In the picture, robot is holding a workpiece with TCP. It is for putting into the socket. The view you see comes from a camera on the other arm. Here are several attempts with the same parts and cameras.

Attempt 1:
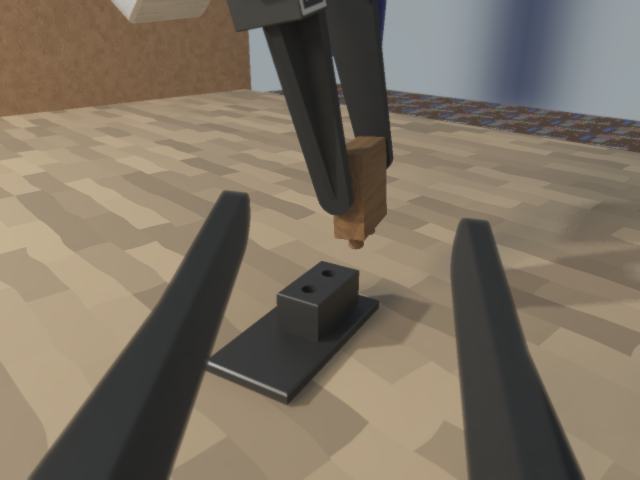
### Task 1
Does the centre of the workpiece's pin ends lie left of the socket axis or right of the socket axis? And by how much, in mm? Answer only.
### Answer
18.0 mm right
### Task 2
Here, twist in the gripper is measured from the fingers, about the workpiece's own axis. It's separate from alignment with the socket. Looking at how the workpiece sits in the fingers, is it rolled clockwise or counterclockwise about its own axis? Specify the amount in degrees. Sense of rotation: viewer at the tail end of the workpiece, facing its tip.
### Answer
7.6° counterclockwise
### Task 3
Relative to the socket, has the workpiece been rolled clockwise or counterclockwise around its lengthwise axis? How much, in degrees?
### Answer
7.8° counterclockwise
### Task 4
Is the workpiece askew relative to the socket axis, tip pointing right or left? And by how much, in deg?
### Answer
3.4° right
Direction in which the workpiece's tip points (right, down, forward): [0.06, 0.92, 0.38]

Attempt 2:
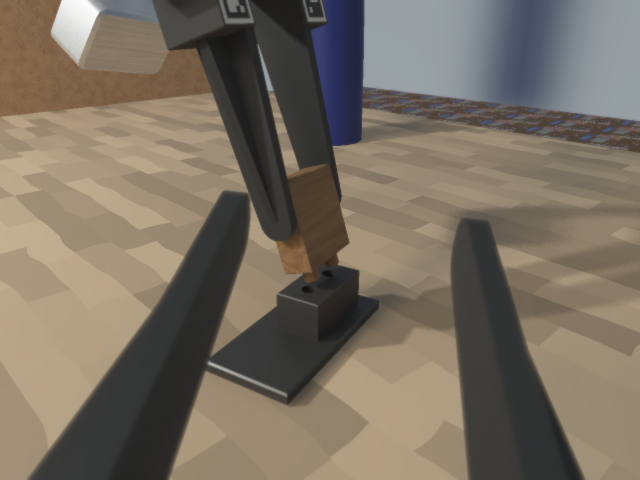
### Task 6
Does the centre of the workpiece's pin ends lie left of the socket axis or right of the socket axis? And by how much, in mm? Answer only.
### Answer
1.3 mm right
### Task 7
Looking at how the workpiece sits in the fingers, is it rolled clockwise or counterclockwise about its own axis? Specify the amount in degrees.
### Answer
0.0°
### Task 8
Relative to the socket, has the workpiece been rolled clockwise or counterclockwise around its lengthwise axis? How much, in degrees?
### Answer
1.2° counterclockwise
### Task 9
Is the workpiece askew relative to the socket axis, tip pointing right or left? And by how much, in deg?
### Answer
14.9° right
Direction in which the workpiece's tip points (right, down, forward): [0.26, 0.94, 0.24]

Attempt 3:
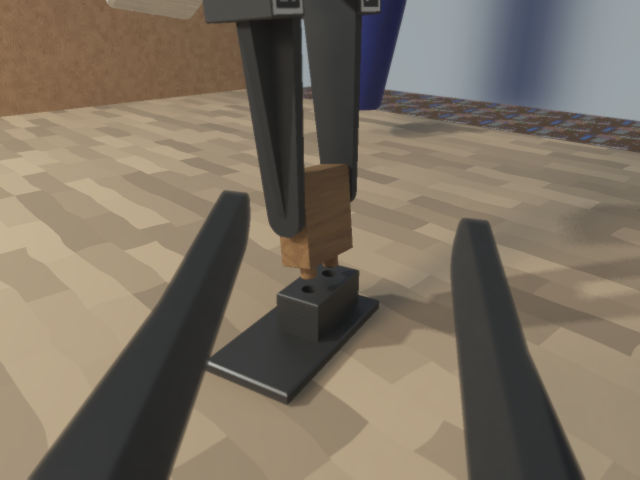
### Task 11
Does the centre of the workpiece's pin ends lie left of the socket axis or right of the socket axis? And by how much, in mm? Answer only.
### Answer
0.2 mm right
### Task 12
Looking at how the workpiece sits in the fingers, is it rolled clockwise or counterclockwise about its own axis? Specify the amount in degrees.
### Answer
0.5° counterclockwise
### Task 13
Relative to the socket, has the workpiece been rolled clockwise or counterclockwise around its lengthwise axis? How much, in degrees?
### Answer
2.3° clockwise
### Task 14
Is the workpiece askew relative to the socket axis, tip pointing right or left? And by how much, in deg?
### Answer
4.1° right
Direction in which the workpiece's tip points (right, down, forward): [0.07, 0.97, 0.24]

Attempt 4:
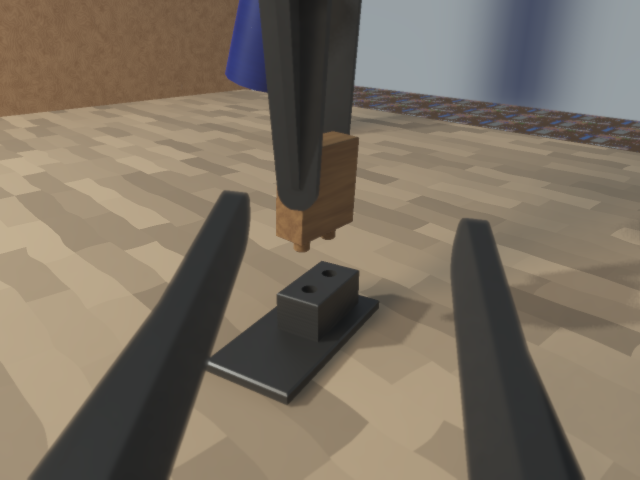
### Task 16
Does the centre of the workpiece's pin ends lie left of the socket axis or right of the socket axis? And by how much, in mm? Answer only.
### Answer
2.0 mm left
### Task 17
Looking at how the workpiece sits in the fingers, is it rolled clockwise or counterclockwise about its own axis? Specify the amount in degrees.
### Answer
21.5° clockwise
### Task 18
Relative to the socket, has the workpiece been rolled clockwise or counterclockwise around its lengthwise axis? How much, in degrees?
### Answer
8.5° clockwise
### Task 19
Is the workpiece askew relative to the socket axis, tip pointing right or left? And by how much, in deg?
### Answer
2.5° left
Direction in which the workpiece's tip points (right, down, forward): [-0.04, 0.91, 0.42]

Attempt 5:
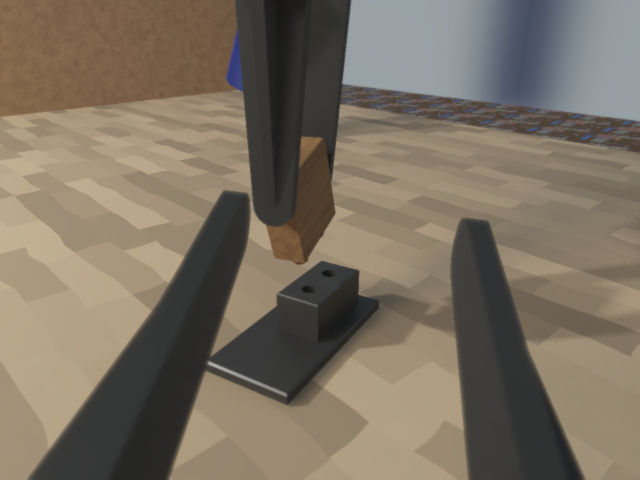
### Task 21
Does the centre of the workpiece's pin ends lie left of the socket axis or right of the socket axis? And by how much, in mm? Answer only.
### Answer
4.5 mm left
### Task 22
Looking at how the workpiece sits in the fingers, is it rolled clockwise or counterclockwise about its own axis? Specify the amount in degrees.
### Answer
5.4° clockwise
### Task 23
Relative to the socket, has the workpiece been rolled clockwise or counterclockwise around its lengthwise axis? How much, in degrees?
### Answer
6.9° counterclockwise
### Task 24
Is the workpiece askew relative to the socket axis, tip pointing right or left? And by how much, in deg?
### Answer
8.3° right
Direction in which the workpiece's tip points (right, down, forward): [0.15, 0.78, 0.61]

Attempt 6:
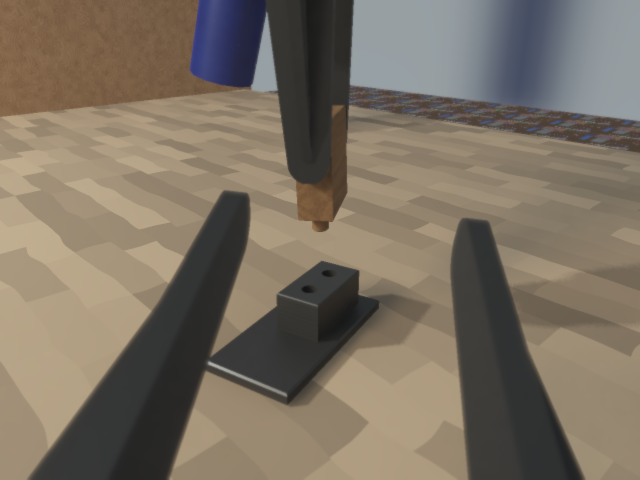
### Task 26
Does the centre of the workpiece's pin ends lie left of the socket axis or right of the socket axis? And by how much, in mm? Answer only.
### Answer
2.0 mm right
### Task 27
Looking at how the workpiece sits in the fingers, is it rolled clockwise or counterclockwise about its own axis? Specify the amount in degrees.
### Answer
0.0°
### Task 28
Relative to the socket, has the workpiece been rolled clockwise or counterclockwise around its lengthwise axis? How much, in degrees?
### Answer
18.7° counterclockwise
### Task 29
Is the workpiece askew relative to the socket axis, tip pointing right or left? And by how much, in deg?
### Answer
2.4° right
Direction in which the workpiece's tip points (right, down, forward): [0.04, 0.92, 0.39]

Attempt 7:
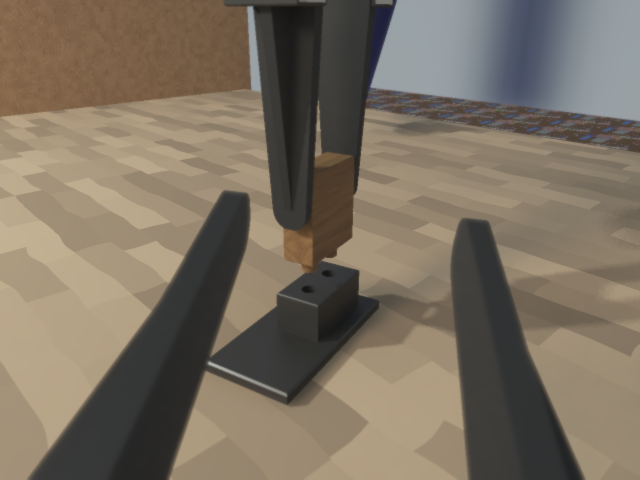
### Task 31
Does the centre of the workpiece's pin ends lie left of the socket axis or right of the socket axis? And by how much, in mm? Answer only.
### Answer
0.0 mm
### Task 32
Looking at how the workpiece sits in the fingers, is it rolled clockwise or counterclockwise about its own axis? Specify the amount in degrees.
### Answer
0.0°
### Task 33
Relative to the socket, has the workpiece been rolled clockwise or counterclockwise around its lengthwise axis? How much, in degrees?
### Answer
0.0°
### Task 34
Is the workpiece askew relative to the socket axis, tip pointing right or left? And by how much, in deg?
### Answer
0.0°
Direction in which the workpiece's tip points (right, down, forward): [0.00, 0.92, 0.40]

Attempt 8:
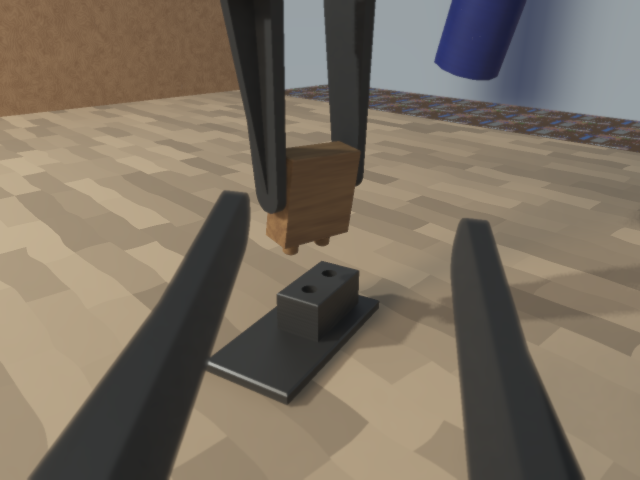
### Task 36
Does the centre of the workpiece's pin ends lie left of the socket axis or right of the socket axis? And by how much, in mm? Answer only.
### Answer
5.7 mm left
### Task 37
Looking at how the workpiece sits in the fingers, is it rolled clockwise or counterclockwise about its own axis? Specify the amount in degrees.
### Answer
0.5° clockwise
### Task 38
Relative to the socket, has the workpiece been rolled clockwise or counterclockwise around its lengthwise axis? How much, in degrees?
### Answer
20.3° clockwise
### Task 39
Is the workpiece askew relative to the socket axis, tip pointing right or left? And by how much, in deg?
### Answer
6.5° left
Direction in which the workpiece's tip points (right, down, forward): [-0.11, 0.88, 0.46]
